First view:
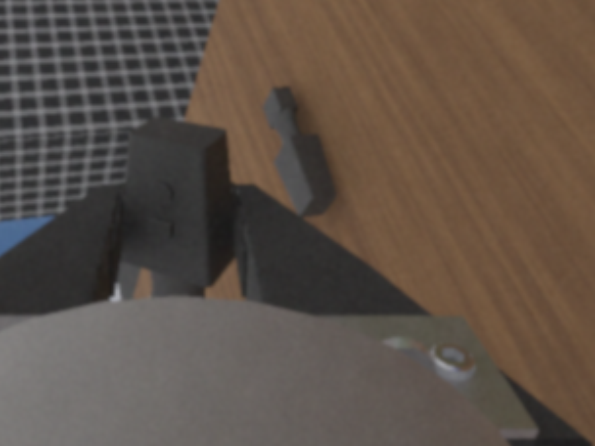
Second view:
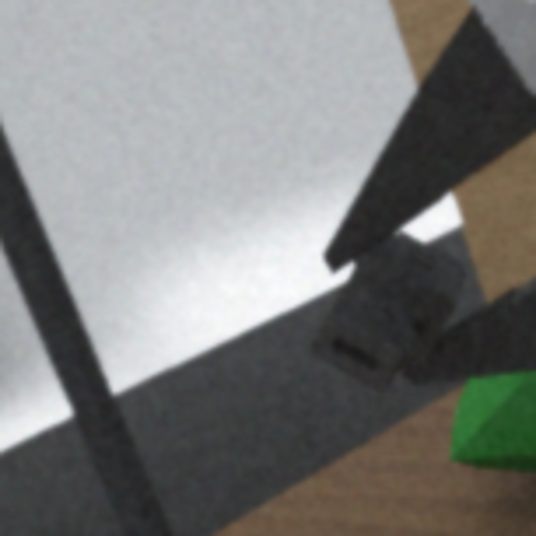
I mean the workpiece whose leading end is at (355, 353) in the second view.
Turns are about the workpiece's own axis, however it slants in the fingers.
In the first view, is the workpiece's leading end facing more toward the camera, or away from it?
away

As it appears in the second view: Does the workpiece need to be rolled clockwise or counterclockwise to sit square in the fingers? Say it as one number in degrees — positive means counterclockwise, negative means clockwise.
-28

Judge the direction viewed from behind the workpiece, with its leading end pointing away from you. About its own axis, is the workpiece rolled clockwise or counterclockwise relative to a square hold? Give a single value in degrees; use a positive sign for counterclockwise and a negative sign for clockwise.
-28

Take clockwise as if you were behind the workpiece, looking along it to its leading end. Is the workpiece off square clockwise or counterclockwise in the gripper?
clockwise

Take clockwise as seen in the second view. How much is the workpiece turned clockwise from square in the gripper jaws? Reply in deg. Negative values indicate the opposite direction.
-28
